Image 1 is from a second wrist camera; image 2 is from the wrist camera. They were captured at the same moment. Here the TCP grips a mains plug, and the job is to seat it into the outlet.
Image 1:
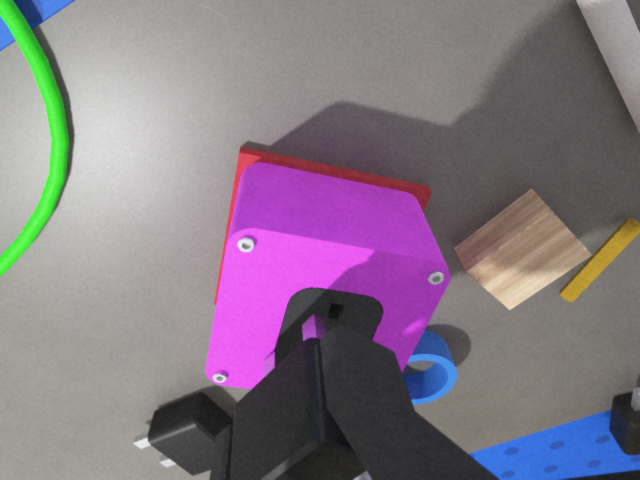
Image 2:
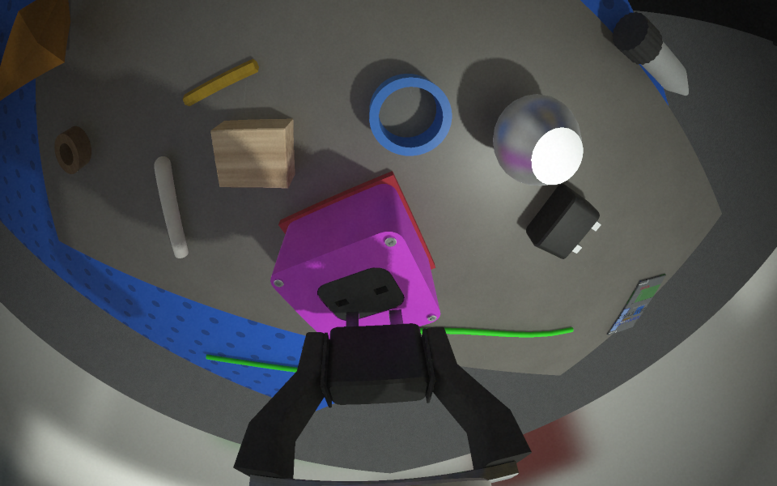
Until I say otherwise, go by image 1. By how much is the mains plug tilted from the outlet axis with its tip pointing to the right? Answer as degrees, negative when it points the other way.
-2

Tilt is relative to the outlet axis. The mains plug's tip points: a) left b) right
a

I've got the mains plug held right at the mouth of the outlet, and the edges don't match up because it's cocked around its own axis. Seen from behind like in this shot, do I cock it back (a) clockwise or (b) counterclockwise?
b

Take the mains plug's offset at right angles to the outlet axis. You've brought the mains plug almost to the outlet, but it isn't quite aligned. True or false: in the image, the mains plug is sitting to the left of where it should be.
True

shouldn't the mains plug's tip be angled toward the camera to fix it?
no

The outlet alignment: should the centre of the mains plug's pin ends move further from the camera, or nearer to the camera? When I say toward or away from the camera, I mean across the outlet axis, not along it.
Further
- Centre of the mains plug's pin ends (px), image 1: (292, 339)
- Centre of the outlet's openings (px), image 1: (326, 335)
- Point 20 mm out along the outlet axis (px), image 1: (330, 383)
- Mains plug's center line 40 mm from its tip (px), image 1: (299, 458)
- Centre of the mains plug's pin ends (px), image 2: (373, 312)
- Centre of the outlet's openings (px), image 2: (361, 296)
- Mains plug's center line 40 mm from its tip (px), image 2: (377, 379)
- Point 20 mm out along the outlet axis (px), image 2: (360, 329)
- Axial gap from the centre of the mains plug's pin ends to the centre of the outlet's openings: 2.7 mm
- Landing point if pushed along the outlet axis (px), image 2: (373, 308)
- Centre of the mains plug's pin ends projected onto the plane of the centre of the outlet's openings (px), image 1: (292, 333)
